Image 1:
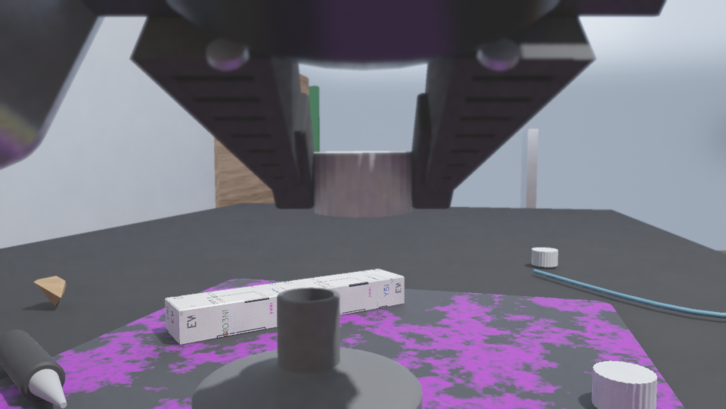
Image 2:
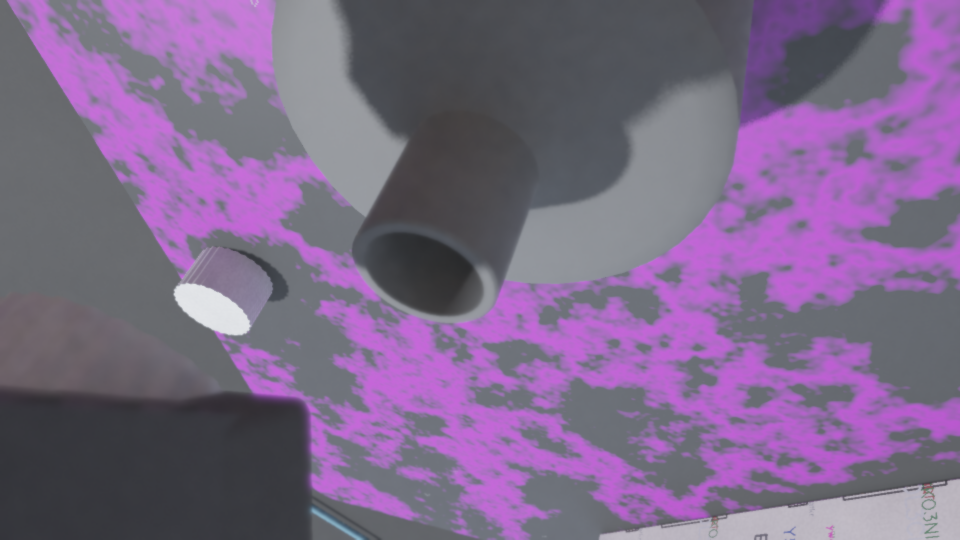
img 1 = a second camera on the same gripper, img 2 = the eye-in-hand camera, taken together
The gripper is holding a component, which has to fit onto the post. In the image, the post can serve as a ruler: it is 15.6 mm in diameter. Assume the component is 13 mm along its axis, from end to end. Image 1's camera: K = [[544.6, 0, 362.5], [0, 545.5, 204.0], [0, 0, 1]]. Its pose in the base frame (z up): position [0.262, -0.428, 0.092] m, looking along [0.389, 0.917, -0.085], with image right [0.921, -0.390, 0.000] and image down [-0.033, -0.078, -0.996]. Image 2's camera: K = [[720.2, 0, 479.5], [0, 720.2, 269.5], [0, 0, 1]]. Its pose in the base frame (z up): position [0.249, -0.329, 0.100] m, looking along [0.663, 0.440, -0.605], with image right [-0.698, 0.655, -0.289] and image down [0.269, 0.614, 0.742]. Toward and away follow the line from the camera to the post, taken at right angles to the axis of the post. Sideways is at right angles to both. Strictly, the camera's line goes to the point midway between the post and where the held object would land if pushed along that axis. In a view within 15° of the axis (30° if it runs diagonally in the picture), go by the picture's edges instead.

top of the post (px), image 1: (308, 294)
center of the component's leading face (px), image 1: (363, 211)
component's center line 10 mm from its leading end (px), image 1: (362, 166)
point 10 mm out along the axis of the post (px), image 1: (308, 254)
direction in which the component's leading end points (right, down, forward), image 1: [0.01, 0.99, 0.10]
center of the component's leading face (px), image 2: (123, 382)
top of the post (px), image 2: (423, 276)
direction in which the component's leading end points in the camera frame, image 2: [0.29, -0.73, 0.62]
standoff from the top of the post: 21.9 mm
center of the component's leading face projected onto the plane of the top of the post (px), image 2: (255, 194)
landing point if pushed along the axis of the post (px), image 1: (363, 307)

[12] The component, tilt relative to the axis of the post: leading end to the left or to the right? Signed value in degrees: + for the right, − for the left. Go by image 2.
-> 0

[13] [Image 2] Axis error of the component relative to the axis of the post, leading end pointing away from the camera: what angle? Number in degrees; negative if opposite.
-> 1

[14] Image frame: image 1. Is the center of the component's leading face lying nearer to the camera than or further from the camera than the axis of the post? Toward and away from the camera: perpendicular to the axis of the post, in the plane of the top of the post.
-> nearer

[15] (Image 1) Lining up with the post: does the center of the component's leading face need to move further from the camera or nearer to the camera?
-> further

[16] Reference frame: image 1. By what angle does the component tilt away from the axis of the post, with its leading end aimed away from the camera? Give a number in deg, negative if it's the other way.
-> 1

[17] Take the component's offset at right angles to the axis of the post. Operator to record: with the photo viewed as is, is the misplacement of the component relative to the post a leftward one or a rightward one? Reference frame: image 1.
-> Rightward

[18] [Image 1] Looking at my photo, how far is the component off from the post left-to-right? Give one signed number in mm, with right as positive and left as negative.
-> +13.0 mm
